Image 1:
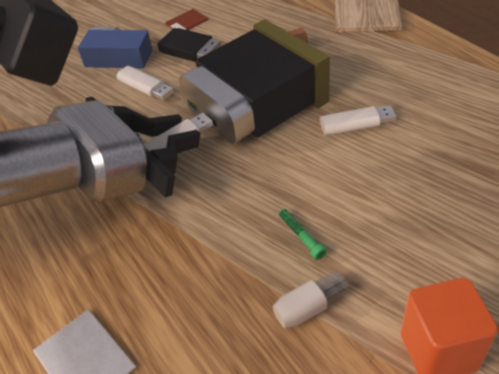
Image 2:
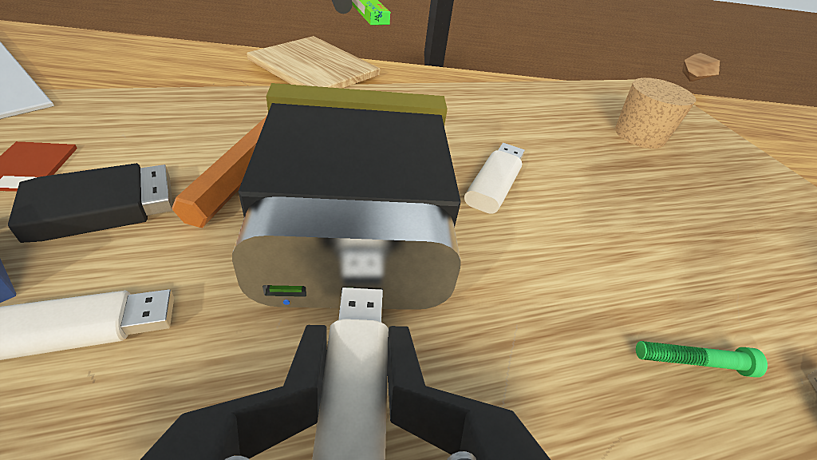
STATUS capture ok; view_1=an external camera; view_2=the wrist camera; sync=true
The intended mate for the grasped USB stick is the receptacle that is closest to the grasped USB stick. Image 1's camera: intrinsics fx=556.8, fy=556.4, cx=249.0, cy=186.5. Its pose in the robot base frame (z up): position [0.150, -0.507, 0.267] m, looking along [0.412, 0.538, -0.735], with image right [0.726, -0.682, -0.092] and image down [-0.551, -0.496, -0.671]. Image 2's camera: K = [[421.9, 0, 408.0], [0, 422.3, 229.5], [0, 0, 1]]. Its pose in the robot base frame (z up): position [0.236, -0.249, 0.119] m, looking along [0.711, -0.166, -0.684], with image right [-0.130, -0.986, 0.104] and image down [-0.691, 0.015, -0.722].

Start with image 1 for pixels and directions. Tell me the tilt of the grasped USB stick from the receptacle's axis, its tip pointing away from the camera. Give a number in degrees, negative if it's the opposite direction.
-4

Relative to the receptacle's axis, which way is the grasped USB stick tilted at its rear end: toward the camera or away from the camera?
away

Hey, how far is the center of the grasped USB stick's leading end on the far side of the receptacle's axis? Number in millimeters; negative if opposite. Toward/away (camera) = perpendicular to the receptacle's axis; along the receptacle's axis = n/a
-2

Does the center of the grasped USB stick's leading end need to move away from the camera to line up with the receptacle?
yes

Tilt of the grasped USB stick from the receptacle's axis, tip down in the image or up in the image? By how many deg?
up, 1°
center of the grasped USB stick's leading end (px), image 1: [208, 118]
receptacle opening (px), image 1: [211, 120]
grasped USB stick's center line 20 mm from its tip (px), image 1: [184, 132]
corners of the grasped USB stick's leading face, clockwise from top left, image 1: [202, 112], [212, 120], [213, 125], [204, 116]
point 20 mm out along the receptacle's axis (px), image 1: [187, 133]
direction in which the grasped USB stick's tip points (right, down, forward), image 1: [0.79, -0.52, 0.31]
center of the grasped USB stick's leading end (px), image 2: [362, 292]
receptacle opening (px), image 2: [362, 292]
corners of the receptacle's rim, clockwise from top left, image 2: [341, 286], [383, 287], [382, 298], [341, 297]
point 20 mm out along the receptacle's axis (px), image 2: [360, 350]
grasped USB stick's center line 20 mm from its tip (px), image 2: [357, 353]
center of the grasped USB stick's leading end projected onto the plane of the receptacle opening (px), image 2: [362, 286]
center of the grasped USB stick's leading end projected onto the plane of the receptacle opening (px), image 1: [210, 117]

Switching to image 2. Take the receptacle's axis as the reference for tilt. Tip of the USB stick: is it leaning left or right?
Right.

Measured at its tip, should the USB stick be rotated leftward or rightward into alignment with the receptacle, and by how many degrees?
Leftward, 2°
